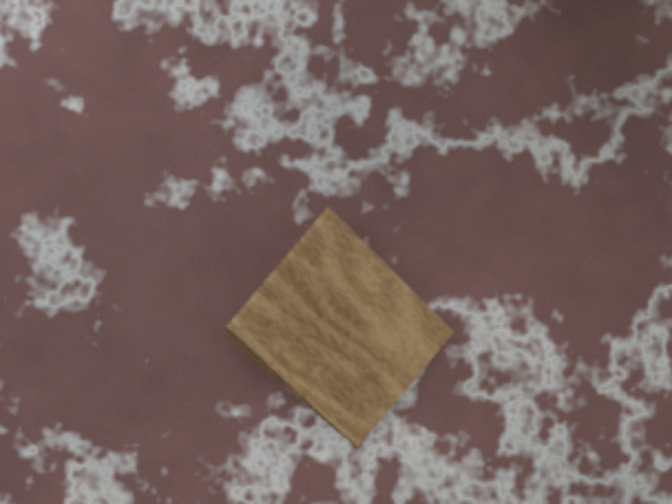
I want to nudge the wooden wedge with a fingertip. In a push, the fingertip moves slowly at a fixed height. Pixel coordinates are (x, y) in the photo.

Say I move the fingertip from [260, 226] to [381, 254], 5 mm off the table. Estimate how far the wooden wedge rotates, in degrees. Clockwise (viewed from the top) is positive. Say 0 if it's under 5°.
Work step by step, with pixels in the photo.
In the photo, it goes mostly right.
The center of mass is at [323, 316].
The push's line passes above the center of mass.
Pushing right, above the center of mass, turns it clockwise.
Answer: 39
